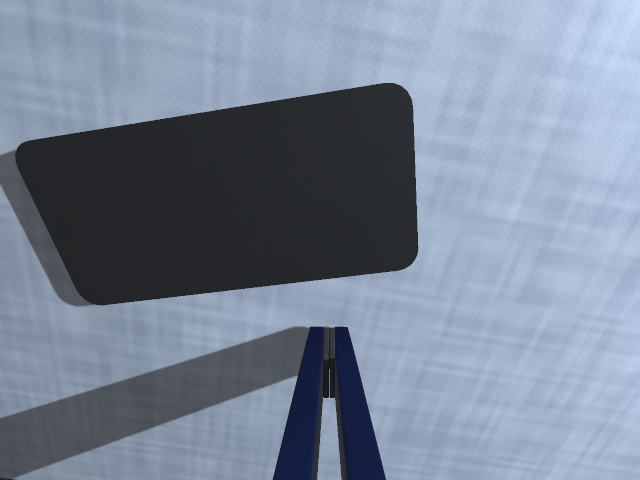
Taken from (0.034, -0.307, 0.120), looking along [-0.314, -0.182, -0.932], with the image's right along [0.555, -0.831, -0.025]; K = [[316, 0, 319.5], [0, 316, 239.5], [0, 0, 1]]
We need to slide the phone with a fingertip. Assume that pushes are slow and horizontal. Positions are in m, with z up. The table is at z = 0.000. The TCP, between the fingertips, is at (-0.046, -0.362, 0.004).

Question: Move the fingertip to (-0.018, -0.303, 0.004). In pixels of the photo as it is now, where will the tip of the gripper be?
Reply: (243, 229)

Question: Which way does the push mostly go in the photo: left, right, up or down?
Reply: up

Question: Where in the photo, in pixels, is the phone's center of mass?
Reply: (227, 206)

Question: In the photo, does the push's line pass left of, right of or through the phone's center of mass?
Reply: Through it

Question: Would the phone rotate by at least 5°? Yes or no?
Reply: No

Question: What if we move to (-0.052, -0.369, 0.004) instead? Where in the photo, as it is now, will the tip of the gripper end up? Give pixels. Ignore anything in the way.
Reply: (334, 362)
